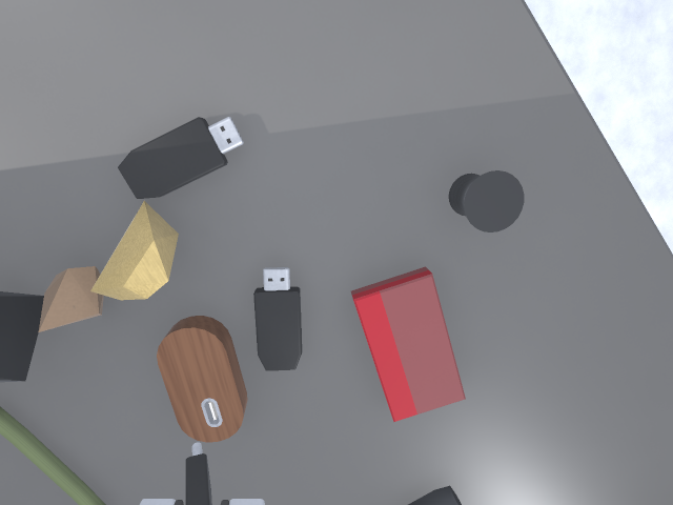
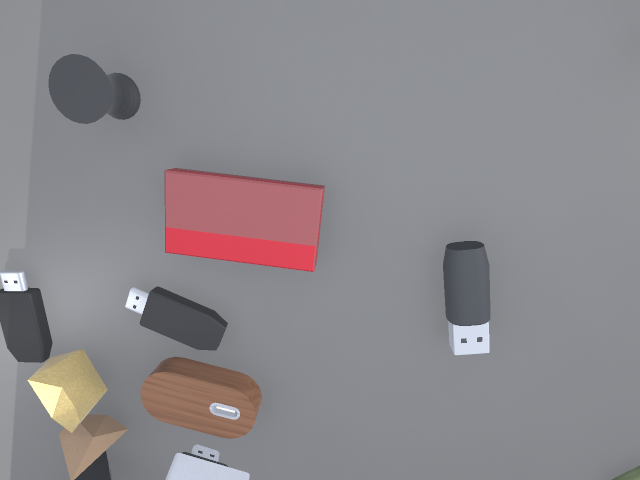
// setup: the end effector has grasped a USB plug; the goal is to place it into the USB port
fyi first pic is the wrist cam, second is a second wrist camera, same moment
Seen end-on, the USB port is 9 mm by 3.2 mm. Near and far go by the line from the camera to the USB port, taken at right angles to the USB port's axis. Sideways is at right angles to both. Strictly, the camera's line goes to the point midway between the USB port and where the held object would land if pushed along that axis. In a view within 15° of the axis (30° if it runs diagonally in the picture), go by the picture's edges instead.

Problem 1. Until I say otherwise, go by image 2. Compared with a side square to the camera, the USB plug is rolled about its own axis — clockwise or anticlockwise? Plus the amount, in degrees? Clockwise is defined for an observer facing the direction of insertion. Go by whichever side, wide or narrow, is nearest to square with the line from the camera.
clockwise, 9°
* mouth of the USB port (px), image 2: [224, 411]
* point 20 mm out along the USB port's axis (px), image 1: [195, 458]
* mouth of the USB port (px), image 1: [211, 412]

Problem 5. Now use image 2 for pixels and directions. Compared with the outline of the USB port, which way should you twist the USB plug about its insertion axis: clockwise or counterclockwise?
Twist it counterclockwise.

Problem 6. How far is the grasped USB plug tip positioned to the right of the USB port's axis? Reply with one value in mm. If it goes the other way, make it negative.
0.1
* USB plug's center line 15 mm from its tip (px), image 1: [199, 500]
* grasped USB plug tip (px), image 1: [197, 452]
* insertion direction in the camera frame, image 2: [0.08, -0.27, 0.96]
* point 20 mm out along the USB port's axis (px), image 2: [202, 456]
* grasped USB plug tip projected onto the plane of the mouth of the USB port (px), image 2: [225, 411]

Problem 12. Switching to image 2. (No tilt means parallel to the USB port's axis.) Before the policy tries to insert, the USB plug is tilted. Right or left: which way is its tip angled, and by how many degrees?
Left, 7 degrees

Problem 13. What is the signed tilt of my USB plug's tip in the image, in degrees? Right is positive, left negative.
-7°

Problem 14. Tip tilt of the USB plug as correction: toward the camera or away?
As correction, the tip should be tilted 15° toward the camera.

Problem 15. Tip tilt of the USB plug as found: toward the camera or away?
As found, the tip is tilted 15° away from the camera.
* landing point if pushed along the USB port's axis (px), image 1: [212, 413]
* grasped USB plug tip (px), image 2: [206, 450]
